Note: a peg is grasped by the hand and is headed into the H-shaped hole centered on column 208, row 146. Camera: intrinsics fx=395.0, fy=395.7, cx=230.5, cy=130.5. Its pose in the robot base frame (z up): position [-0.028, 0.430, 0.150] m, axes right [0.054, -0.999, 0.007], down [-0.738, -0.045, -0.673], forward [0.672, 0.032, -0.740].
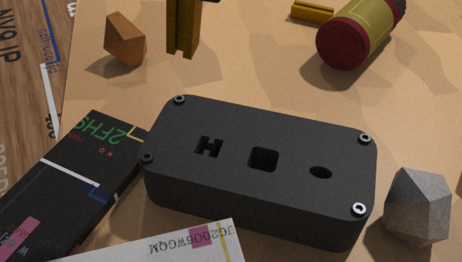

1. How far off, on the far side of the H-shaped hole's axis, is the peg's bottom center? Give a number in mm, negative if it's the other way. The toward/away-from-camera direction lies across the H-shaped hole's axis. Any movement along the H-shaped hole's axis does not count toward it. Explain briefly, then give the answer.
Bottom at (182, 48), H-shaped hole at (208, 146)
Gap along the axis ≈ 40.7 mm
Pushed straight in, it lands at (190, 126)
Its miss has a component of 21.3 px farther from the camera
Scale that way ≈ 1.78 px/mm
Offset = 21.3 / 1.78 = 12.0 mm
Final answer: +12.0

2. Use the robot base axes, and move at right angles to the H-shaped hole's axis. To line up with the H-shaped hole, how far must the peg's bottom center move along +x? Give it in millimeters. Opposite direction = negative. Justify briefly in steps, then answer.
Move right ≈ 6.9 mm, along [0.17, -0.99, 0.00]
Move farther from the camera ≈ -12.0 mm, along [0.99, 0.17, 0.00]
x: 6.9 × 0.17 + -12.0 × 0.99 = -10.7 mm
Final answer: -10.7

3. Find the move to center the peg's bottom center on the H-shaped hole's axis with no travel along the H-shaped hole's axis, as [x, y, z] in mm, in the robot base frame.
[-10.7, -8.8, 0.0]

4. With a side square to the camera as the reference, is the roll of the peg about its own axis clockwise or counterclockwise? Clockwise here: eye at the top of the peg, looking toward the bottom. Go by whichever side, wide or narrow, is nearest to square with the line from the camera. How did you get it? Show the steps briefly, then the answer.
Across its bottom, its midline runs from (170, 44) to (195, 51)
Square to the camera, that would run from (169, 47) to (195, 49)
So it's rolled about 17° clockwise
Final answer: Clockwise

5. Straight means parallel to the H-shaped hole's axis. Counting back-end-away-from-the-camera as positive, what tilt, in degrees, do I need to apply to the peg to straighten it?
6 degrees

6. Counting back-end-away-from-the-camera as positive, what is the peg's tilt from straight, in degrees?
-6 degrees

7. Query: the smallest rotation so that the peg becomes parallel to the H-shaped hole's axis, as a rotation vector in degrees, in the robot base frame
[-7, 5, 0]

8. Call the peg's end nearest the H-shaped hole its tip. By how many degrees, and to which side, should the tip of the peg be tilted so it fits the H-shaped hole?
7° to the right

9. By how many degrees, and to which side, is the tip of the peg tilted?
7° to the left

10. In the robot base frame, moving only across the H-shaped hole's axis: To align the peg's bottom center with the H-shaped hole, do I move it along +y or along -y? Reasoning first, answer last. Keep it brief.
Move right ≈ 6.9 mm, along [0.17, -0.99, 0.00]
Move farther from the camera ≈ -12.0 mm, along [0.99, 0.17, 0.00]
y: 6.9 × -0.99 + -12.0 × 0.17 = -8.9 mm
Final answer: -y

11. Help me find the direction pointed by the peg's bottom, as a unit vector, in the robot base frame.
[0.08, 0.13, -0.99]
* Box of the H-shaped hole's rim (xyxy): [193, 135, 223, 157]
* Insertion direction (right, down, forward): [-0.01, 0.67, 0.74]
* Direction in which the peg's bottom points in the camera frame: [-0.13, 0.60, 0.79]
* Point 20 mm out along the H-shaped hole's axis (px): (207, 112)
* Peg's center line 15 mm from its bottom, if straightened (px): (179, 10)
